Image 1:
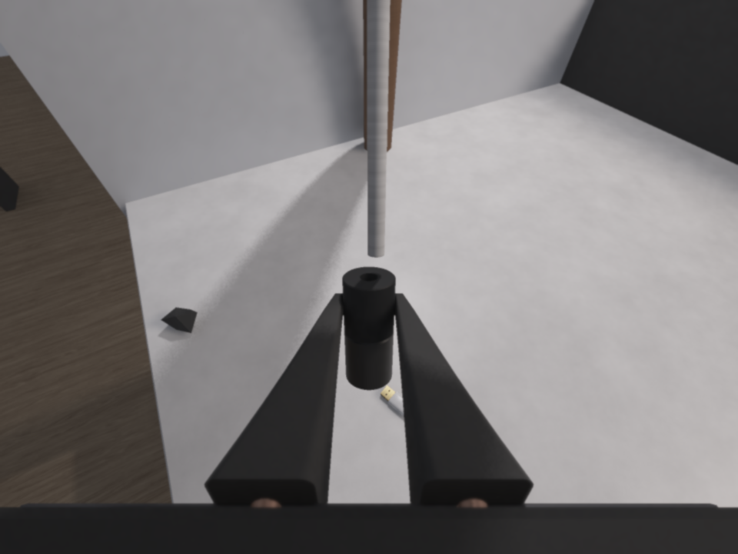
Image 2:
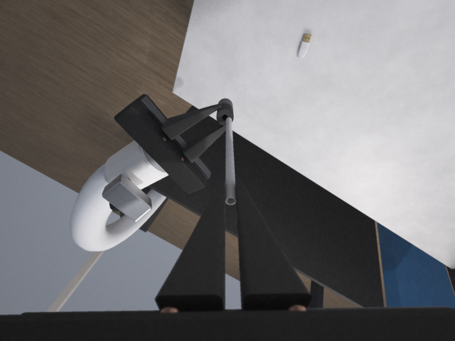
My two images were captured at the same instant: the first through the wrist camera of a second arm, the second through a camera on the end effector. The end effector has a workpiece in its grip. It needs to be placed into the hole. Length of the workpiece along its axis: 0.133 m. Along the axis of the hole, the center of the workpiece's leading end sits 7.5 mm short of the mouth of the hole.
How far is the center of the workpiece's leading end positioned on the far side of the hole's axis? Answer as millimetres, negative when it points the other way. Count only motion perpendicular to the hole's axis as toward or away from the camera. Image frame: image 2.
0
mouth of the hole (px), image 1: [369, 277]
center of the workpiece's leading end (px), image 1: [376, 254]
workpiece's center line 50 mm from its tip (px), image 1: [377, 99]
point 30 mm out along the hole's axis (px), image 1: [369, 194]
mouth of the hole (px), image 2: [225, 117]
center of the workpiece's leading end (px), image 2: [228, 120]
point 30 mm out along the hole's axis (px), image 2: [224, 127]
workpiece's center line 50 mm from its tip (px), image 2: [229, 139]
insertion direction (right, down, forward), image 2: [0.00, -0.55, 0.83]
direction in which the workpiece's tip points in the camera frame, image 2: [0.00, -0.55, 0.83]
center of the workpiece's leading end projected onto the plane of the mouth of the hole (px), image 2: [228, 117]
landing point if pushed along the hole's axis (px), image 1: [375, 272]
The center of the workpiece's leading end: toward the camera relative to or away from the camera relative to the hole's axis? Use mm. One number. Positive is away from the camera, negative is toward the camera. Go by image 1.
4
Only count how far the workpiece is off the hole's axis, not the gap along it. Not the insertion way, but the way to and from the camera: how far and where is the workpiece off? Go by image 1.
4 mm too far from the camera
